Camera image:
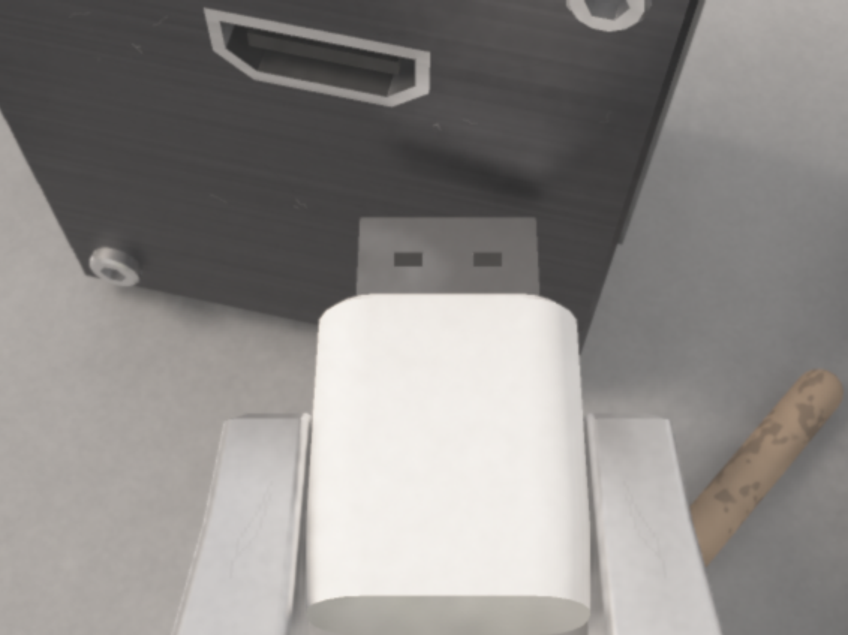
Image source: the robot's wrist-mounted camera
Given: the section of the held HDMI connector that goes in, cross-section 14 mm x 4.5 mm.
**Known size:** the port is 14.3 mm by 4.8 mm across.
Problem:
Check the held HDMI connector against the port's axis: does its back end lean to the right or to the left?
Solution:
right

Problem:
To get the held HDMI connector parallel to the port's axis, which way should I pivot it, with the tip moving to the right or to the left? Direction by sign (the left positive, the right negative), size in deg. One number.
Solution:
-11

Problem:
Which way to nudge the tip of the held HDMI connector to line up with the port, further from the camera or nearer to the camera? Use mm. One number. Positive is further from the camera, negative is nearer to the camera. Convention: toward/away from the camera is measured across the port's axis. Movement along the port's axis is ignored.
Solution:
-12

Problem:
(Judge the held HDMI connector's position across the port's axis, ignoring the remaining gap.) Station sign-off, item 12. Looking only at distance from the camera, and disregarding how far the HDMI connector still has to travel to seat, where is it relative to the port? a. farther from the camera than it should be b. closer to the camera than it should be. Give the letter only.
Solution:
a

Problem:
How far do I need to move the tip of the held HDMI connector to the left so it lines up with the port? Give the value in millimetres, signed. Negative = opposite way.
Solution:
13

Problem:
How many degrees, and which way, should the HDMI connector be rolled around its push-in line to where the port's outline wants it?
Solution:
3° clockwise.

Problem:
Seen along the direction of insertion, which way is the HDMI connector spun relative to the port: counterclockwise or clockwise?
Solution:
It's spun counterclockwise.

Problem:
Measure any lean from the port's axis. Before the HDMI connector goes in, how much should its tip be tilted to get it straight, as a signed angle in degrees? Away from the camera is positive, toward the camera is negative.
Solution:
-6°

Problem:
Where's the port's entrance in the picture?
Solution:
(319, 62)

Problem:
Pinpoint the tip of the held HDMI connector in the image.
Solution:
(447, 232)

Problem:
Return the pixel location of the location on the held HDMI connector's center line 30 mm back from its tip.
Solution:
(447, 589)

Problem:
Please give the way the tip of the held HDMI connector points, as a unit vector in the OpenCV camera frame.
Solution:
[0.00, -0.87, 0.49]

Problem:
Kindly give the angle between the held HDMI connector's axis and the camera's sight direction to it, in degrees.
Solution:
54 deg

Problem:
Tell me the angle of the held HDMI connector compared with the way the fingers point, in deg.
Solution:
0 deg

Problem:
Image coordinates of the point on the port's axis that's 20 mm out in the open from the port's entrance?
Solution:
(237, 298)

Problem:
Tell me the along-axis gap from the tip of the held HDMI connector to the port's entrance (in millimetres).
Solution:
3 mm

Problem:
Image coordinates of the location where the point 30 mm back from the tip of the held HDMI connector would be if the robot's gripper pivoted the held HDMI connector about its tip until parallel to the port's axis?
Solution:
(356, 587)

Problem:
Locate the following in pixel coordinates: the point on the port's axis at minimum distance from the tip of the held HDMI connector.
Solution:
(307, 97)

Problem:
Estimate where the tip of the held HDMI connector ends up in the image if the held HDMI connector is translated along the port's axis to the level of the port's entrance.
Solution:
(456, 199)
